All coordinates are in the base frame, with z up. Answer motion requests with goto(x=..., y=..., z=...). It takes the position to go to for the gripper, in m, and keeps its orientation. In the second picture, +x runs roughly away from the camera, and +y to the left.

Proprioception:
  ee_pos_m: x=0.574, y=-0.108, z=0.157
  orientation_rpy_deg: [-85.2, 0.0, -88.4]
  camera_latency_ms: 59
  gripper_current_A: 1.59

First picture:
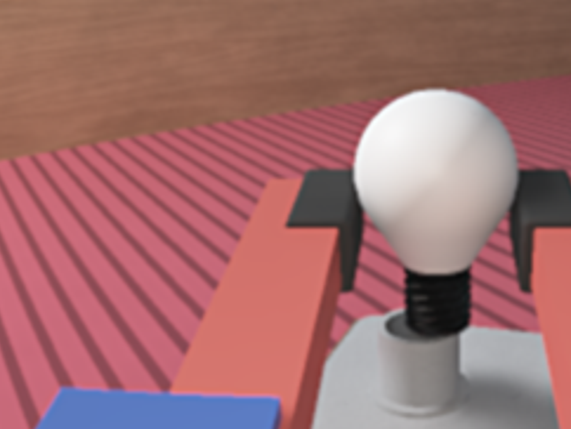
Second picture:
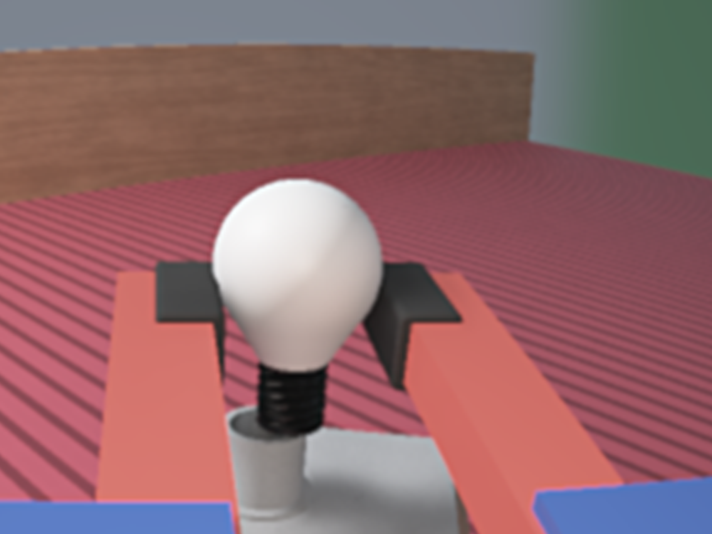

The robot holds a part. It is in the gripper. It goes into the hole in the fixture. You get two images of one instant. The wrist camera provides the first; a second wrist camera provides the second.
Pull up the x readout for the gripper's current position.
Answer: 0.574 m
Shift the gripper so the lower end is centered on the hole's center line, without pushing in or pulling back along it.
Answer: goto(x=0.579, y=-0.104, z=0.157)
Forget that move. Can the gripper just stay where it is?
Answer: goto(x=0.574, y=-0.108, z=0.157)
